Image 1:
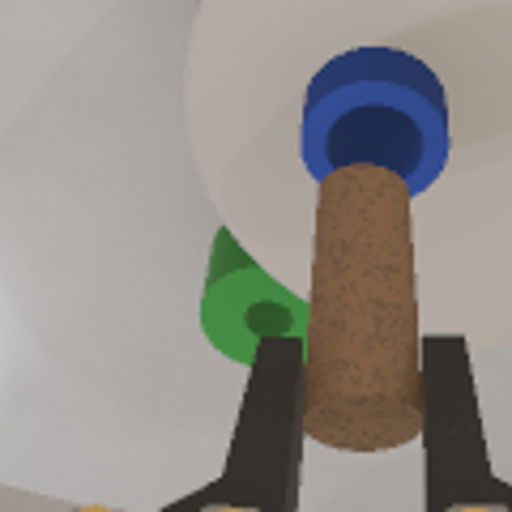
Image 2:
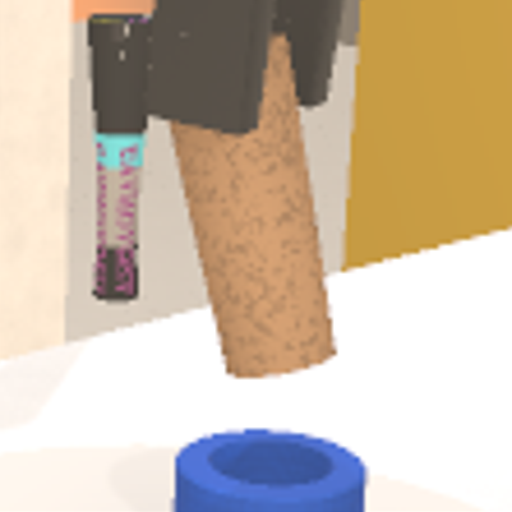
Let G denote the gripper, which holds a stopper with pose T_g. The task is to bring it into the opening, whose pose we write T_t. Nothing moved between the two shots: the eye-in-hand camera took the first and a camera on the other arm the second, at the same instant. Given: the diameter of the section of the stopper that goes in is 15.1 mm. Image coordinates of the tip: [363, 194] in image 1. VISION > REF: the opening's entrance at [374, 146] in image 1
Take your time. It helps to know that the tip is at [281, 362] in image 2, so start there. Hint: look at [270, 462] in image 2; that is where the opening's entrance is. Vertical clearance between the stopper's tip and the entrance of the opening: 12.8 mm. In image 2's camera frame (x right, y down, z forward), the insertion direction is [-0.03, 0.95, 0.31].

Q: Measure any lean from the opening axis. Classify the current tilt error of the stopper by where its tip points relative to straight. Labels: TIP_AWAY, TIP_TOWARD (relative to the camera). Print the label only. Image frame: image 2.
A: TIP_TOWARD
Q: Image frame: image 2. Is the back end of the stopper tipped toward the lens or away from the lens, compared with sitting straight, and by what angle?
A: Away from the lens, 5.3°
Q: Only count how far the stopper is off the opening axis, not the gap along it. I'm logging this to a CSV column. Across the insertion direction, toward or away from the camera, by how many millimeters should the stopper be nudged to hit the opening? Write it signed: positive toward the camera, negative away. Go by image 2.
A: 1
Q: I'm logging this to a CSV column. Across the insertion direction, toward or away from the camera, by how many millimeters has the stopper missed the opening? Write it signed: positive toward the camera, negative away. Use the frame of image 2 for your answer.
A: -1
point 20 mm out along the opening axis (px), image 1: [373, 222]
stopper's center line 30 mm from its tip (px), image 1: [363, 364]
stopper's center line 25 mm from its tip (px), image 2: [242, 164]
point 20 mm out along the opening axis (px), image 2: [279, 309]
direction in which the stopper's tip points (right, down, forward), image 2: [0.20, 0.96, 0.19]
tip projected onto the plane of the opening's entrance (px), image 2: [275, 458]
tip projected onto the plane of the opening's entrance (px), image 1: [364, 147]
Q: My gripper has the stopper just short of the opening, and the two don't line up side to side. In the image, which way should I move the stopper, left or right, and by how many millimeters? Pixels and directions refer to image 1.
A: Right, 2 mm
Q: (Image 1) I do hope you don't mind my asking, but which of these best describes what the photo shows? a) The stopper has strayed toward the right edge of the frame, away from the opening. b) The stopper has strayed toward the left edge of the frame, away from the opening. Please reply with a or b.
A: b
